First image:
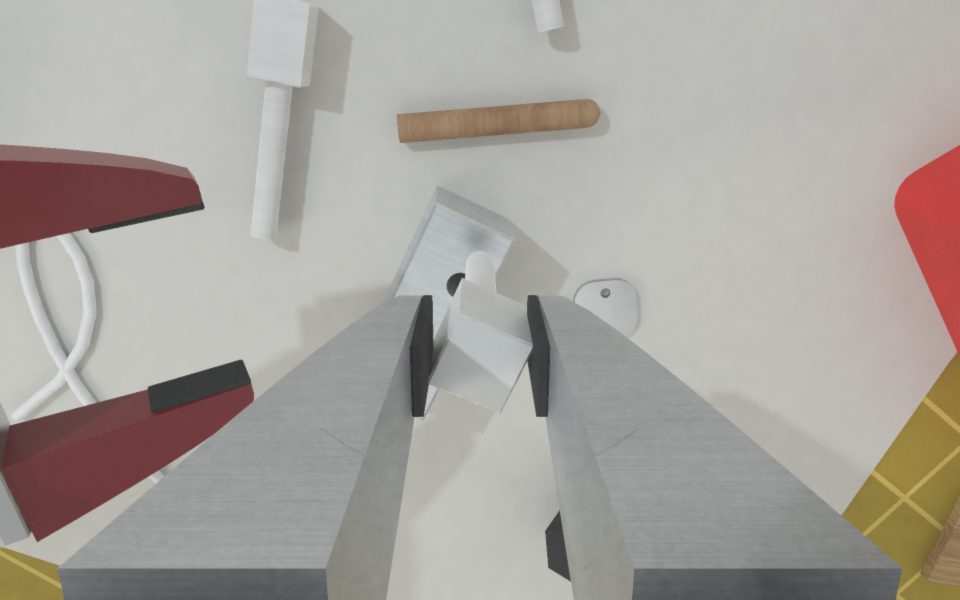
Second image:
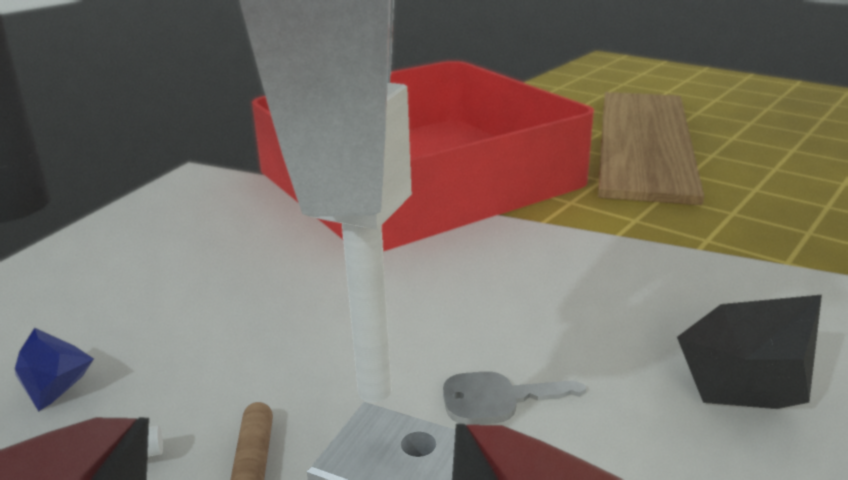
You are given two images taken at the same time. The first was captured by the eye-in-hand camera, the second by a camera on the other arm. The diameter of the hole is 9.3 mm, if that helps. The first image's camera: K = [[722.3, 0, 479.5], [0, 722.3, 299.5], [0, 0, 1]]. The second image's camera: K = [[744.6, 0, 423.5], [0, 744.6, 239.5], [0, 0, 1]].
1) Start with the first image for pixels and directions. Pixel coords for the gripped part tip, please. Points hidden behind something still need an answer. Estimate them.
[480, 264]
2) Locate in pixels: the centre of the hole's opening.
[460, 285]
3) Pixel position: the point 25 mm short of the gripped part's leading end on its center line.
[480, 287]
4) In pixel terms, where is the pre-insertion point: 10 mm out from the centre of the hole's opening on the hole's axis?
[460, 295]
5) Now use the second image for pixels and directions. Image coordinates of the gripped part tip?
[374, 390]
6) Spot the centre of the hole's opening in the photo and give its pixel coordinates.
[418, 443]
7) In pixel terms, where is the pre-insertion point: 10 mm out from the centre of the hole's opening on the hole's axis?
[417, 414]
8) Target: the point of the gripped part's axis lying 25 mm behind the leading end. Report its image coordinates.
[368, 312]
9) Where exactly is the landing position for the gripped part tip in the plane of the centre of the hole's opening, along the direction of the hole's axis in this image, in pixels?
[377, 428]
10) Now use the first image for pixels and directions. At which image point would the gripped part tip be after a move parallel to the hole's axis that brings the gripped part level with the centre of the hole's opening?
[478, 253]
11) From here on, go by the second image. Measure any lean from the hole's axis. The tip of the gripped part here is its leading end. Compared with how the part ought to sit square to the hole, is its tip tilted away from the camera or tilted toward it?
Away from the camera
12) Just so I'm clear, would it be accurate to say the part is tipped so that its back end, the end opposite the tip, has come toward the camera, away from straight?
Yes
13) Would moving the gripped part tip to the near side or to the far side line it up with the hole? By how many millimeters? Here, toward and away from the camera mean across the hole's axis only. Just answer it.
6.8 mm to the near side
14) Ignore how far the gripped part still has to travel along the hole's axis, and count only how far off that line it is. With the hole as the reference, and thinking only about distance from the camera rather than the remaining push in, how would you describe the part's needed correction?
Closer to the camera
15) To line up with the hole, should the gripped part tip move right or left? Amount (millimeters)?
10.7 mm right
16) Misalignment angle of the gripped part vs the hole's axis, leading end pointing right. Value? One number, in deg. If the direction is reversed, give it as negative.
1
